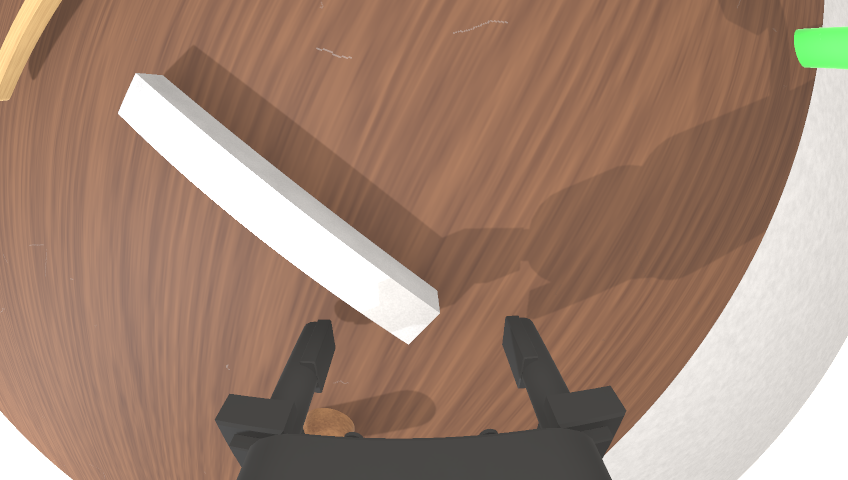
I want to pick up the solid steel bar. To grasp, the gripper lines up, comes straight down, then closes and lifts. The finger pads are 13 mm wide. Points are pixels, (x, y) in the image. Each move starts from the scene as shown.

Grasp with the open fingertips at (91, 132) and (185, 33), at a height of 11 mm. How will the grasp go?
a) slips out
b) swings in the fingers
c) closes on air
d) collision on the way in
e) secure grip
a

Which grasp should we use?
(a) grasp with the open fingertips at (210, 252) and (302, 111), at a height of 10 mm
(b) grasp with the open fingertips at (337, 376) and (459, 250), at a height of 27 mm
(a)

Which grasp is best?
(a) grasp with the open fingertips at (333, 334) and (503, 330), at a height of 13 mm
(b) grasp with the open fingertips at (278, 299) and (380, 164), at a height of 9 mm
(b)

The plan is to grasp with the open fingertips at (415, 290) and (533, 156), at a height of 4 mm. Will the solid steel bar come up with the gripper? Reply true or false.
false

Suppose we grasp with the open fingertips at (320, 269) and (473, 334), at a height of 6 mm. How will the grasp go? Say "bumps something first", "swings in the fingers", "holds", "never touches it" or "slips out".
bumps something first

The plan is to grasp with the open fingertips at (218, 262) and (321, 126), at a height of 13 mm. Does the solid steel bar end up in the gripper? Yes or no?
Yes

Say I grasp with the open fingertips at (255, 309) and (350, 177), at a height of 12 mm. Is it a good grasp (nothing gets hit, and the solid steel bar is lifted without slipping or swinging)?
Yes

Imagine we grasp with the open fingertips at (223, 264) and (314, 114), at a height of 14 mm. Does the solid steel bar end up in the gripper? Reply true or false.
true

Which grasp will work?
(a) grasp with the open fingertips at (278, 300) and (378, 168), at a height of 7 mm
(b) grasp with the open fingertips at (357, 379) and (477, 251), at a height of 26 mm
(a)
